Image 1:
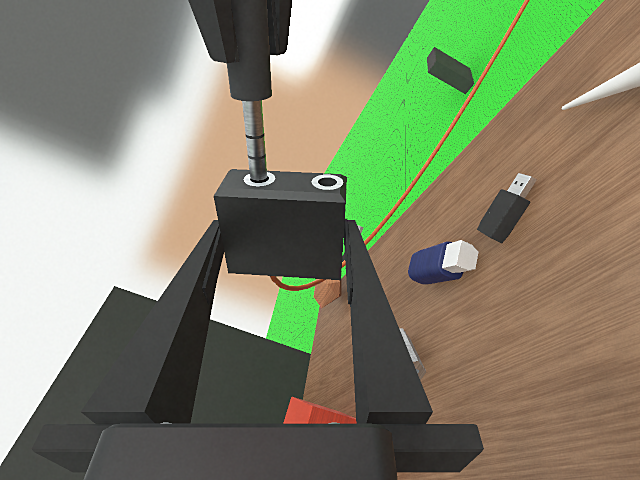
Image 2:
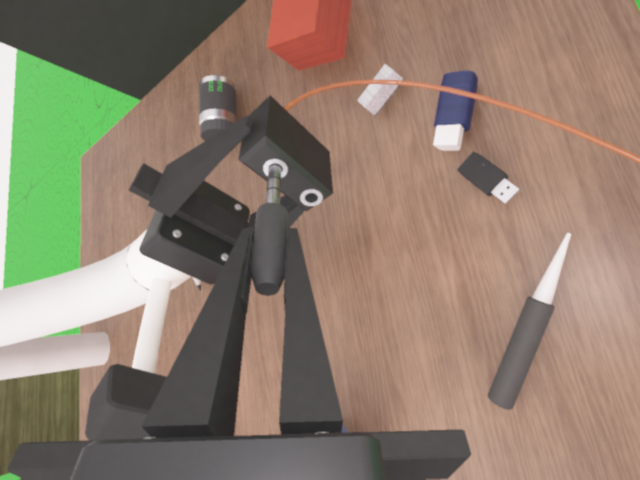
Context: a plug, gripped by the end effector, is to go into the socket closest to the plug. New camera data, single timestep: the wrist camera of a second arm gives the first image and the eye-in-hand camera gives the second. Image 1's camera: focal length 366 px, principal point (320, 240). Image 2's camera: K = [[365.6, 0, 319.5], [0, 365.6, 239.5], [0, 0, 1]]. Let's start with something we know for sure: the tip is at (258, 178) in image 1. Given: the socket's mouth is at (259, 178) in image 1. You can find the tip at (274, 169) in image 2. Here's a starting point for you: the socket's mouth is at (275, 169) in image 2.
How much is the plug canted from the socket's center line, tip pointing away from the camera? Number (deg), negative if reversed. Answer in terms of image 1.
0
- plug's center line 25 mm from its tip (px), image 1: (252, 110)
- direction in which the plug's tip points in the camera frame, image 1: [-0.02, 0.79, 0.61]
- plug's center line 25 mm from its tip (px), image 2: (272, 205)
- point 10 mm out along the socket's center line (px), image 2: (274, 182)
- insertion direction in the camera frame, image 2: [-0.03, -0.75, 0.66]
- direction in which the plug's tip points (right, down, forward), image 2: [-0.04, -0.76, 0.65]
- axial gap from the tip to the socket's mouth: 0 mm
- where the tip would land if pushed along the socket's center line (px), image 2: (274, 169)
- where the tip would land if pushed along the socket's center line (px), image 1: (258, 178)
